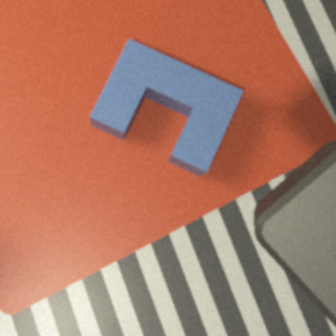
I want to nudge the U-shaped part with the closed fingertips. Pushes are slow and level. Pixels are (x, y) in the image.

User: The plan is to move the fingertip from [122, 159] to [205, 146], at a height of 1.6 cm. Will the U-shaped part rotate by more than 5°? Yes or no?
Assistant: Yes

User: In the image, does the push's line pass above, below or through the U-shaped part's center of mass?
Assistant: Below it

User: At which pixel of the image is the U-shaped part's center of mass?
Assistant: [167, 103]

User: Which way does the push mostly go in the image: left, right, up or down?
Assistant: right
